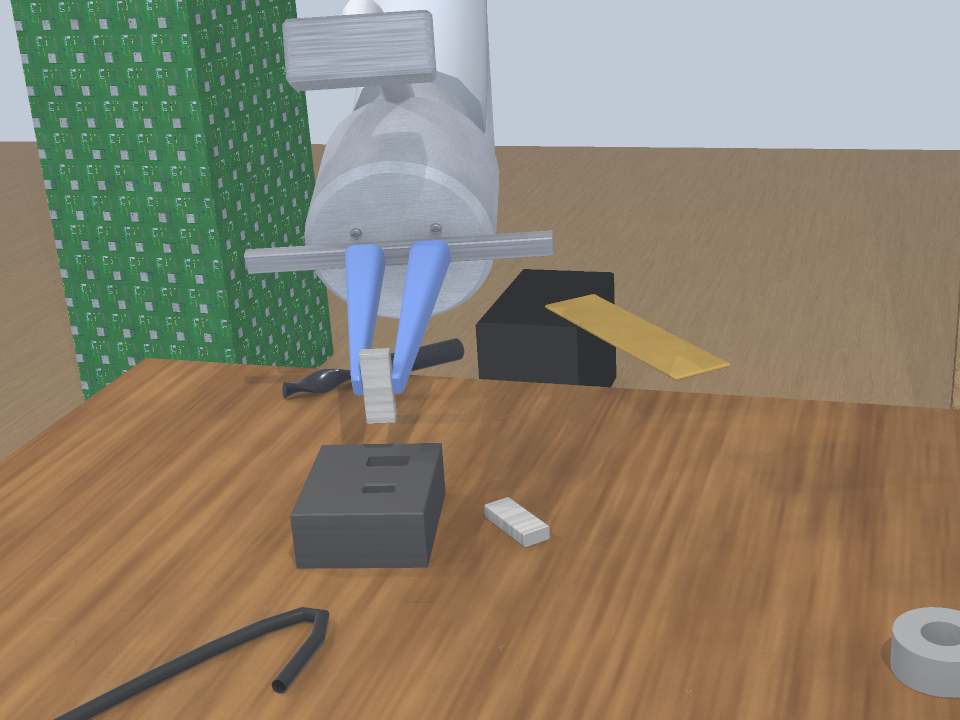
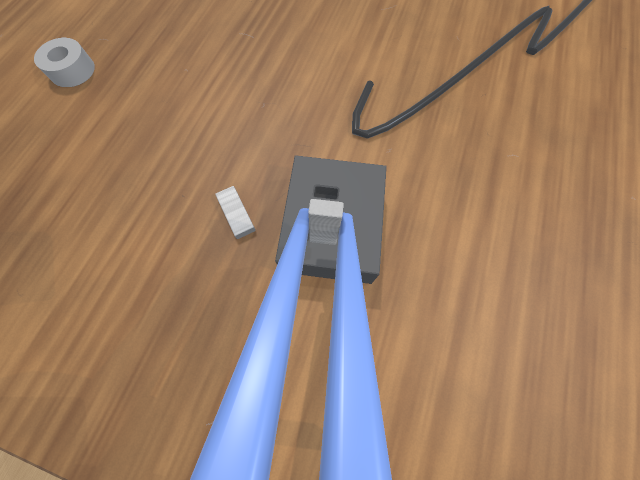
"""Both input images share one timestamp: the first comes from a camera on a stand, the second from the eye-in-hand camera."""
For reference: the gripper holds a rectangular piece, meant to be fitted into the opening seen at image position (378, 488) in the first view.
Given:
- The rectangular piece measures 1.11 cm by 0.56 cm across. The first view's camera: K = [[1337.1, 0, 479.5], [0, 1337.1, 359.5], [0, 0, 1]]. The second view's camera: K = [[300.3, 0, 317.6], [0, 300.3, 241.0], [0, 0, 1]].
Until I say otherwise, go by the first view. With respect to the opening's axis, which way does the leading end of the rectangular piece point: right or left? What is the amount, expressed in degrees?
1° right
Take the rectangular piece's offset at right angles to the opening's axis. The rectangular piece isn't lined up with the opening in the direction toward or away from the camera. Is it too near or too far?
Too far
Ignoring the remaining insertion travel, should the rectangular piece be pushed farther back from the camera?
No.
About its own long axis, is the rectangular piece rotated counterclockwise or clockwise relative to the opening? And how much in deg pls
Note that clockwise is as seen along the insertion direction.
1° counterclockwise
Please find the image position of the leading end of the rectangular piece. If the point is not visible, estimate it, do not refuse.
[382, 420]
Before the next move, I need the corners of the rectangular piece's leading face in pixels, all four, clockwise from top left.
[368, 417], [397, 416], [395, 422], [366, 424]
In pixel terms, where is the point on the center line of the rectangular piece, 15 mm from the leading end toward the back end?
[378, 383]
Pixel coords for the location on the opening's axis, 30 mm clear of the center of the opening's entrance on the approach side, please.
[371, 412]
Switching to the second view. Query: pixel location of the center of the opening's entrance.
[326, 192]
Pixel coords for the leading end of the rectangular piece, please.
[323, 237]
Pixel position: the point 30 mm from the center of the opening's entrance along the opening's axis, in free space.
[328, 155]
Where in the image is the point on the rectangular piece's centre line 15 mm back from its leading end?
[324, 223]
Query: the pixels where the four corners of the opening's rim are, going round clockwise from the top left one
[315, 185], [338, 188], [337, 198], [313, 196]
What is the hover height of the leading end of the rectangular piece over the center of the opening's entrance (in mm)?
13.9
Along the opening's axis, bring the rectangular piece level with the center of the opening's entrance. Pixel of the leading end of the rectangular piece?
[322, 247]
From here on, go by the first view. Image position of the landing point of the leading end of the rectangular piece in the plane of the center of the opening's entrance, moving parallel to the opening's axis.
[385, 453]
